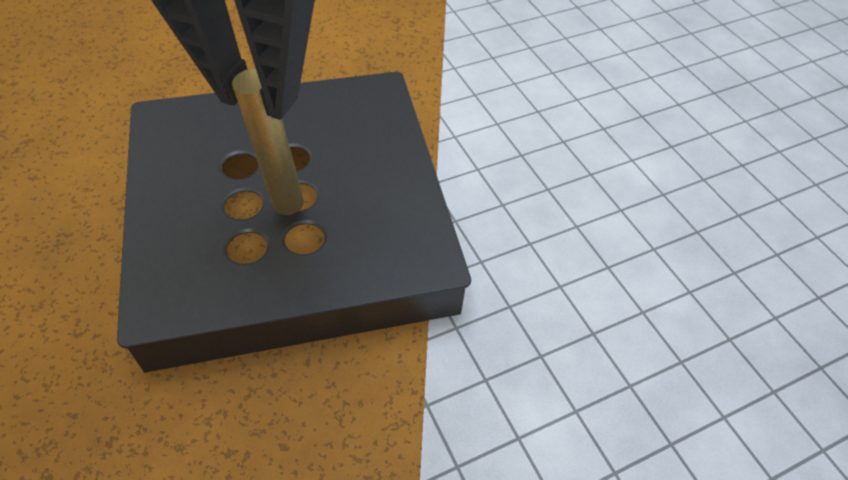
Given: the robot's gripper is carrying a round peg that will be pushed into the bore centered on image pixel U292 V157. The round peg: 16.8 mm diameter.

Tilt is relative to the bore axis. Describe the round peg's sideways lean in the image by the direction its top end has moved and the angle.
Left, 4°
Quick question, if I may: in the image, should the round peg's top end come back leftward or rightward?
It should come back 4° rightward.
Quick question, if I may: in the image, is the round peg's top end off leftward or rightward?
It is off 4° leftward.
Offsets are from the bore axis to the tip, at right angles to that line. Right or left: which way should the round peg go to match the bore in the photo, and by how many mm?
Right, 6.5 mm
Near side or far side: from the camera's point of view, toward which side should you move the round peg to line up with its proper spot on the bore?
Far side
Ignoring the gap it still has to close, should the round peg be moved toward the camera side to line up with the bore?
No
